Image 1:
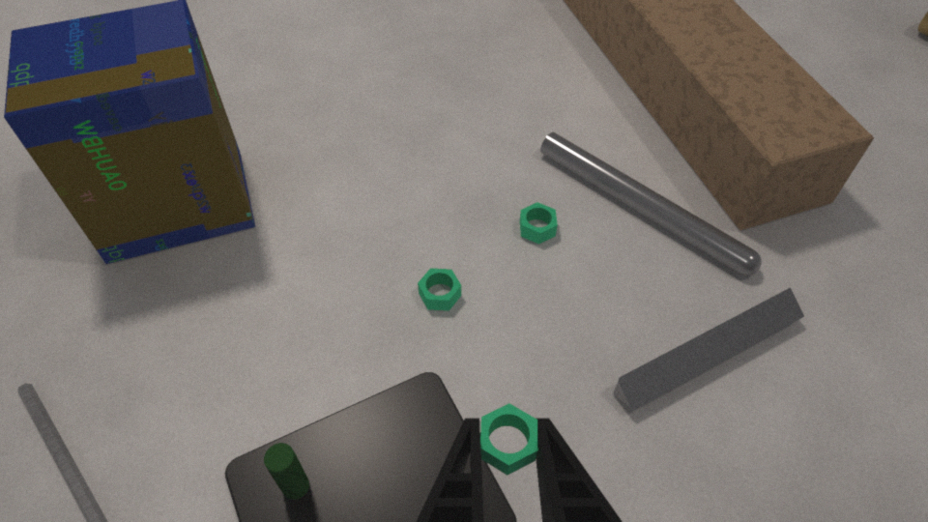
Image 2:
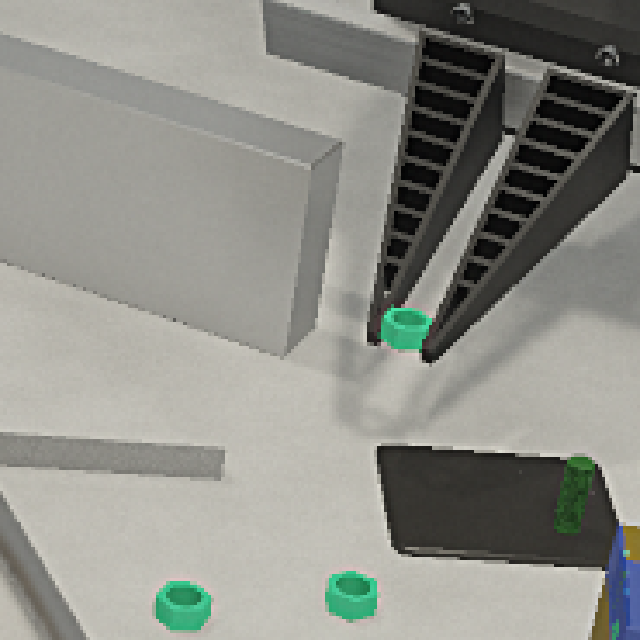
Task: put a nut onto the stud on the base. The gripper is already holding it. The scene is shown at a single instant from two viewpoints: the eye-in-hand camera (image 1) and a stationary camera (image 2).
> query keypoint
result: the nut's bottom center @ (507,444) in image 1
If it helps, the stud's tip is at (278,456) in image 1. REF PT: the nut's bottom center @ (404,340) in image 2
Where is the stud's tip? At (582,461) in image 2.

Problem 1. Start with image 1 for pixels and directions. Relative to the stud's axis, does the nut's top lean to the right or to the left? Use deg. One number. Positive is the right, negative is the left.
0
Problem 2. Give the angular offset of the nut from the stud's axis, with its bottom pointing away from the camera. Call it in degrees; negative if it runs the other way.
0
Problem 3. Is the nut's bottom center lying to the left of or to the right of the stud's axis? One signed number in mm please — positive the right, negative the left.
40.9
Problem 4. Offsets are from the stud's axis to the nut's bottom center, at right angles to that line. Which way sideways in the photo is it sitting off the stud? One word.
right
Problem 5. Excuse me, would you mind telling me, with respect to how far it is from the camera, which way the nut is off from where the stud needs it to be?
Too near the camera
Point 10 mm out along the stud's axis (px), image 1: (266,436)
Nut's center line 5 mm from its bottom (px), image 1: (509,433)
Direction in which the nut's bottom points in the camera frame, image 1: [0.00, 0.60, 0.80]
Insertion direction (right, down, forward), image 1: [0.00, 0.60, 0.80]
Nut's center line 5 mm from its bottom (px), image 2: (408,319)
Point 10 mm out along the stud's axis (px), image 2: (592,420)
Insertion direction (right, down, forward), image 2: [-0.15, 0.80, 0.58]
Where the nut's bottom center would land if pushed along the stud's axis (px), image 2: (395,392)
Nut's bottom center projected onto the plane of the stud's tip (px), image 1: (504,470)
